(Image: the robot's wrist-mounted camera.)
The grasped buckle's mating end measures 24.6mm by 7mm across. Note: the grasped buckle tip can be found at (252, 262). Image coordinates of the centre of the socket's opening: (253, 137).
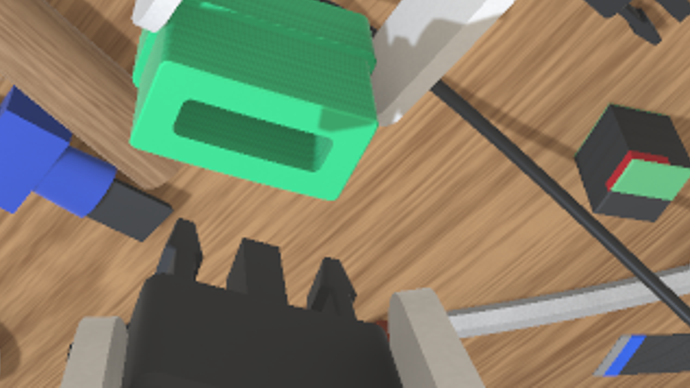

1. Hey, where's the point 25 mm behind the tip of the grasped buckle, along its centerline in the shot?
(262, 369)
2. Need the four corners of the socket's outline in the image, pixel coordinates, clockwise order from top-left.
(185, 97), (336, 139), (317, 173), (170, 133)
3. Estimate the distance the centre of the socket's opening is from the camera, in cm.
15.7 cm
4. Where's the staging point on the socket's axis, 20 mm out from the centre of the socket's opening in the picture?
(253, 223)
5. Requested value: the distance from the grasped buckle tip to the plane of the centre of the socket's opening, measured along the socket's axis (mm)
34 mm
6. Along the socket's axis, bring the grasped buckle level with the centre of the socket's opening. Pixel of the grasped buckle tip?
(252, 108)
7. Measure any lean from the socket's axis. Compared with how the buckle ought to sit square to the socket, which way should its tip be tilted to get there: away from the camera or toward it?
Toward it
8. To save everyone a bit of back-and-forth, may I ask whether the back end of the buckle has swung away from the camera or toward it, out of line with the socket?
Toward
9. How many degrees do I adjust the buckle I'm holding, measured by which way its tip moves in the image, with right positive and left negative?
3°
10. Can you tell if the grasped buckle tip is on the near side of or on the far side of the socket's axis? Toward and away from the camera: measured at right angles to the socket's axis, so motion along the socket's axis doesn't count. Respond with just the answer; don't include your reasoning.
near side
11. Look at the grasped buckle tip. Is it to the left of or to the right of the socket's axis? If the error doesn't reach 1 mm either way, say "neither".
neither
